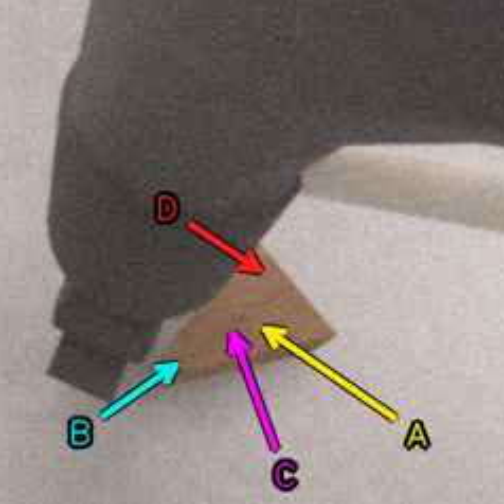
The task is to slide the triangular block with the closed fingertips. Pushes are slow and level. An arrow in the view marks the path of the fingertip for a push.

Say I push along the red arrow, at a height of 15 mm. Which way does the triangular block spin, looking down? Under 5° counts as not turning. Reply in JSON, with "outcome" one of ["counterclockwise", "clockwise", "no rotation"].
{"outcome": "clockwise"}
